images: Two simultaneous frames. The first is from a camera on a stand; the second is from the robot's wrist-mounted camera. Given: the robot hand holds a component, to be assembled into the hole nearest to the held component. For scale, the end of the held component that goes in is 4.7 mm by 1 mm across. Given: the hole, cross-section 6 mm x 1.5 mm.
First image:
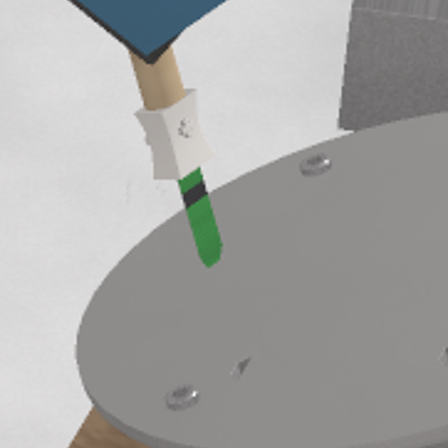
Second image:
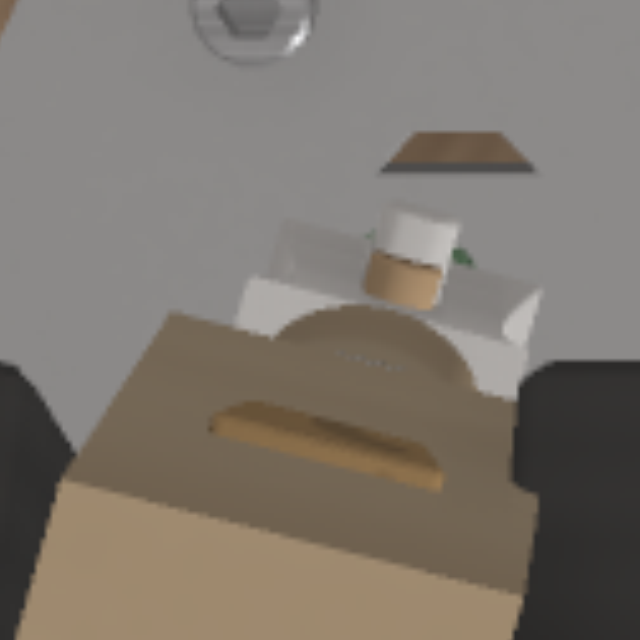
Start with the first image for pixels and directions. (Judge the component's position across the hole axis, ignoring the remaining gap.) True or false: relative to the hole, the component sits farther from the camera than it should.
True

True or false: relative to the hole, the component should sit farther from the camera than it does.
False

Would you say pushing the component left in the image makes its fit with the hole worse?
No

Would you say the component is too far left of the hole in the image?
No

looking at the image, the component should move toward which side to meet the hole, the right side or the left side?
the left side

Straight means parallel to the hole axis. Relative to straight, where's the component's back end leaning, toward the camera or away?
It's leaning away from the camera.

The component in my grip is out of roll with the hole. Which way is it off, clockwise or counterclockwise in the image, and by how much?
Clockwise, by 17°.

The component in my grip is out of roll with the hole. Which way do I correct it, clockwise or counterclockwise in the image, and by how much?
Counterclockwise, by 17°.
